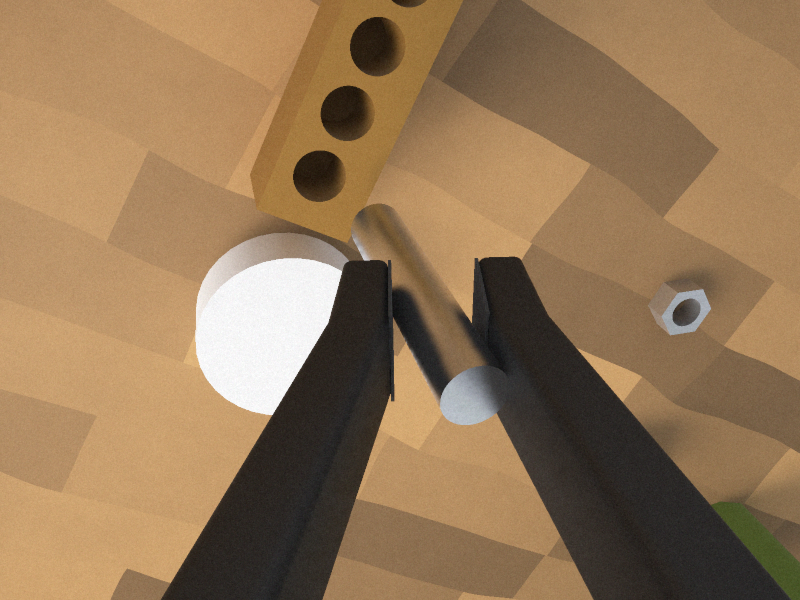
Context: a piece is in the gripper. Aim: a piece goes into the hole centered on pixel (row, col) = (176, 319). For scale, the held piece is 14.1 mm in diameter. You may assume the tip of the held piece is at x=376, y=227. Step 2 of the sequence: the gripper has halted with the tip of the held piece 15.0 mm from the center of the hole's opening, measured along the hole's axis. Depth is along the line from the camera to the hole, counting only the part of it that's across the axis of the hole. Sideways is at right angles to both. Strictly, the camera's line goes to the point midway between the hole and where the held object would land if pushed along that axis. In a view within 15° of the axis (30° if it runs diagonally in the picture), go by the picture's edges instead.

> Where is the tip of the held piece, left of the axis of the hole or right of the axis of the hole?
Right

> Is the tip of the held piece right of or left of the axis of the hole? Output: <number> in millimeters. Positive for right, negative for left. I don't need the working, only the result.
7.1

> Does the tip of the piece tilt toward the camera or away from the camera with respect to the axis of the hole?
Toward

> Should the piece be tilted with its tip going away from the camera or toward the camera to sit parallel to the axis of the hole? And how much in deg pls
Away, 5°

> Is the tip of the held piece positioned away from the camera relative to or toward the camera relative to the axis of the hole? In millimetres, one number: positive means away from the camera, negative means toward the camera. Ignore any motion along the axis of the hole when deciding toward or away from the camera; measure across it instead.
15.0

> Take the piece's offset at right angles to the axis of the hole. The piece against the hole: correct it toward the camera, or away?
toward the camera

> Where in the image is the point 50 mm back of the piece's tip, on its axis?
x=435, y=327

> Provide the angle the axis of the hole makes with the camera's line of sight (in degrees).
19°

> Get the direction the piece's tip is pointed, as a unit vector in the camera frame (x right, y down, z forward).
[-0.28, -0.51, 0.81]

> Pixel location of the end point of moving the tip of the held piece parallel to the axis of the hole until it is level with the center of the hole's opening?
x=365, y=208
